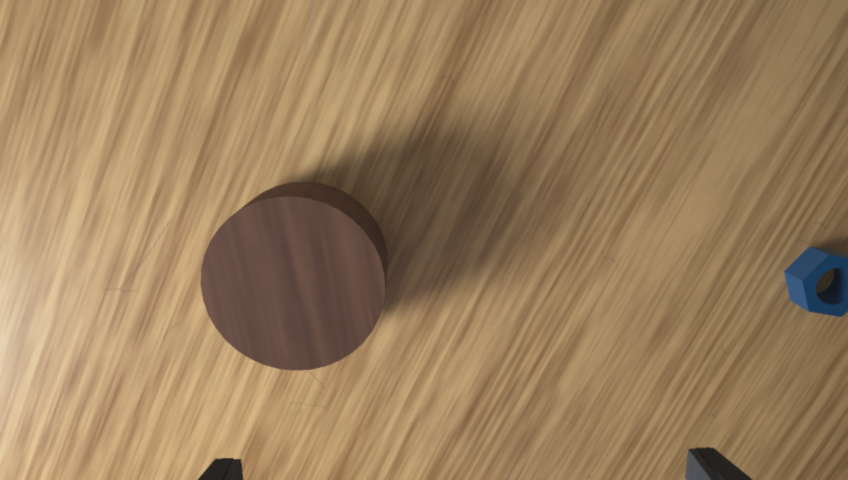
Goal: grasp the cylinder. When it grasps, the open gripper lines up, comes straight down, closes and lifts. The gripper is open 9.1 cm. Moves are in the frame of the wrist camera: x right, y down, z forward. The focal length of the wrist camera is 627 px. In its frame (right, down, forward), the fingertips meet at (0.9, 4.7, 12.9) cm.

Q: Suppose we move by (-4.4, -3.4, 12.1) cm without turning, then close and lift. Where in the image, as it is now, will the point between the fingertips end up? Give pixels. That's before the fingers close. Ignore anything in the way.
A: (335, 271)

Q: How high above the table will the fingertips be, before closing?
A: 2.1 cm

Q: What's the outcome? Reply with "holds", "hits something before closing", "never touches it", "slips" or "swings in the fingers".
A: hits something before closing

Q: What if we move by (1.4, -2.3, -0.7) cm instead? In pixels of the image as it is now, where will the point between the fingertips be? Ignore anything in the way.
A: (538, 363)

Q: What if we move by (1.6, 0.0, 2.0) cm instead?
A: (526, 437)

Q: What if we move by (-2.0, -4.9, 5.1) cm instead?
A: (385, 233)

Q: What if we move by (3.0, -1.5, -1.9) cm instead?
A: (643, 418)

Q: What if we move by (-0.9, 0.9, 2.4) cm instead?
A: (424, 467)

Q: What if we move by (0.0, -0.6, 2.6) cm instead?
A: (458, 404)
